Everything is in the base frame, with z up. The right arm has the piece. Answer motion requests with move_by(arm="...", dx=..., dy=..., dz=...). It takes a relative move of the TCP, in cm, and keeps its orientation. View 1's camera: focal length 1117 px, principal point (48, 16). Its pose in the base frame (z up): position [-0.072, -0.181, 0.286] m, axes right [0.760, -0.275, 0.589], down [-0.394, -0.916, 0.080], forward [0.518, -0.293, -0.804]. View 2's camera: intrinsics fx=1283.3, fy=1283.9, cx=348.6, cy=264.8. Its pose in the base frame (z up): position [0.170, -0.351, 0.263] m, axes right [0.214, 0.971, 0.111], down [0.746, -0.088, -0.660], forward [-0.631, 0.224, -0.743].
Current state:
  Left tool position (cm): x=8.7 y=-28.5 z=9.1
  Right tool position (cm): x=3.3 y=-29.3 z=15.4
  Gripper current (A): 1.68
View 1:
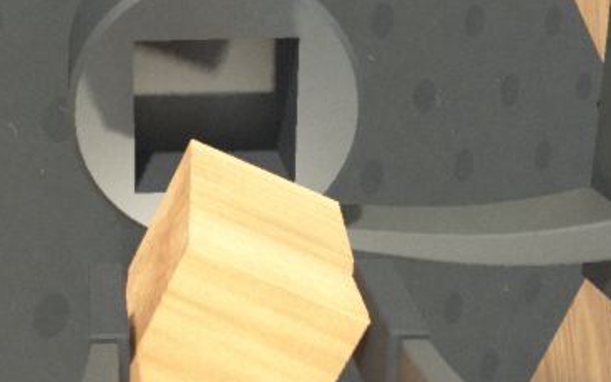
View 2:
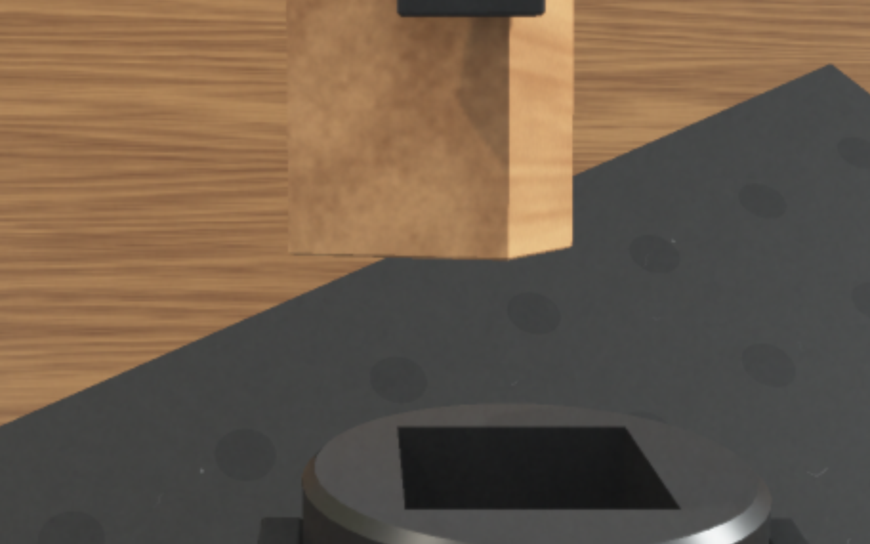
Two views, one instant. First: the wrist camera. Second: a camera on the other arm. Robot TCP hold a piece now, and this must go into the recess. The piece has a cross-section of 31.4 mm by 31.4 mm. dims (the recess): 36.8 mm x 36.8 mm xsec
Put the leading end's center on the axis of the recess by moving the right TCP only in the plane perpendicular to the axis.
move_by(arm="right", dx=0.3, dy=1.3, dz=0.2)
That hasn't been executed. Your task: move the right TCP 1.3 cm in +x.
move_by(arm="right", dx=1.3, dy=0.0, dz=0.0)
